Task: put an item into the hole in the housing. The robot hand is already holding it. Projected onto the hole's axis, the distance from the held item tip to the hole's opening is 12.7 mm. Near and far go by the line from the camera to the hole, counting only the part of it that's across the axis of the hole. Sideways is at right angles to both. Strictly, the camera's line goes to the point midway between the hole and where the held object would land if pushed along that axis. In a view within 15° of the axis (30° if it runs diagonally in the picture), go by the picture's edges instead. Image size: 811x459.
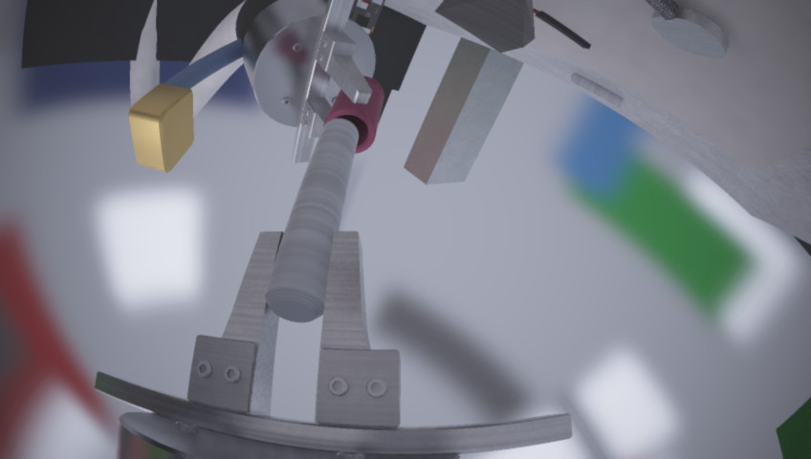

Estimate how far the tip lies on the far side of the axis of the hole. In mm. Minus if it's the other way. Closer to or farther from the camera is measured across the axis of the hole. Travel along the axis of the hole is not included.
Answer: -6.8
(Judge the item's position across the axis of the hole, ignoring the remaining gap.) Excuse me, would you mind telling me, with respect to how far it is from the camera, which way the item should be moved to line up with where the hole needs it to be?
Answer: Farther from the camera
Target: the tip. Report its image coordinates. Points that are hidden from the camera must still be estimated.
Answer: (340, 132)
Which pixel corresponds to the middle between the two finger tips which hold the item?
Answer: (310, 236)
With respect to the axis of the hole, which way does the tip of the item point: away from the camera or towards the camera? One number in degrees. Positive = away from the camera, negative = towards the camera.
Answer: 1
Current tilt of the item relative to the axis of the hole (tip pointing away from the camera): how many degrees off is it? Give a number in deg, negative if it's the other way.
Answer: 1
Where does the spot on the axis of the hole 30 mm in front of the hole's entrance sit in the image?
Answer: (335, 172)
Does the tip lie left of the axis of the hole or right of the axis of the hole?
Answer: left
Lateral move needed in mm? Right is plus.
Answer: 3.3 mm
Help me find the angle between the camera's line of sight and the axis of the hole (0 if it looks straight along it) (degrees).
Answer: 33
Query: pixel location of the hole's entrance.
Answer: (348, 132)
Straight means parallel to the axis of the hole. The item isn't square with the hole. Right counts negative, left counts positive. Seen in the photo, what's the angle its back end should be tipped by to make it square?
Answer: 2°
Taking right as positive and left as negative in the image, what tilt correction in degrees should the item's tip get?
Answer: 2°
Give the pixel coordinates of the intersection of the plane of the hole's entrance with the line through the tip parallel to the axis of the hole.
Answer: (346, 117)
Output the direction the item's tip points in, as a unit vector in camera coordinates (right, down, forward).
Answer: [0.00, -0.73, 0.69]
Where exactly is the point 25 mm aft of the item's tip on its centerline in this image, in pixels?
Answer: (329, 168)
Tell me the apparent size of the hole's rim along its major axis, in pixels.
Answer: 38
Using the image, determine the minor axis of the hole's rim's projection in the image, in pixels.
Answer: 32
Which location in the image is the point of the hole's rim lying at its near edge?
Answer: (354, 116)
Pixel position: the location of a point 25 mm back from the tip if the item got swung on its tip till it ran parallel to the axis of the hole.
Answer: (327, 169)
